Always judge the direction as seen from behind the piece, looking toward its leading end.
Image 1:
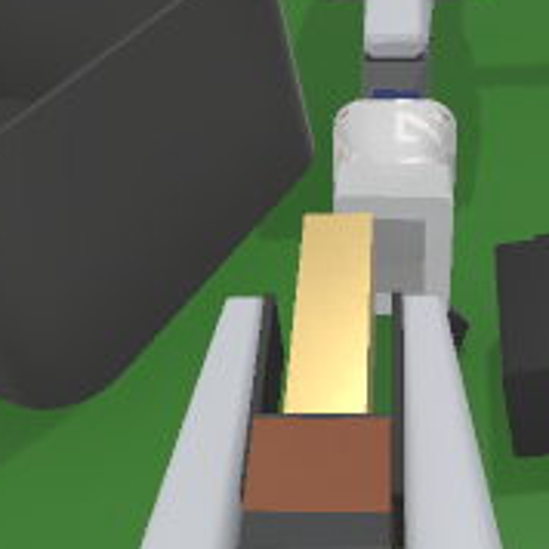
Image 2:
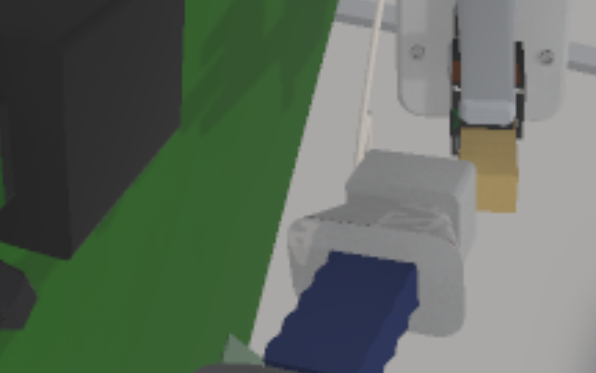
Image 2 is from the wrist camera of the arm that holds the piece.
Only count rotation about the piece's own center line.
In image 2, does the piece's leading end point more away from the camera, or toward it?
Away
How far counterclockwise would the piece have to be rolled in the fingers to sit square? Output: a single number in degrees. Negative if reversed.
-3
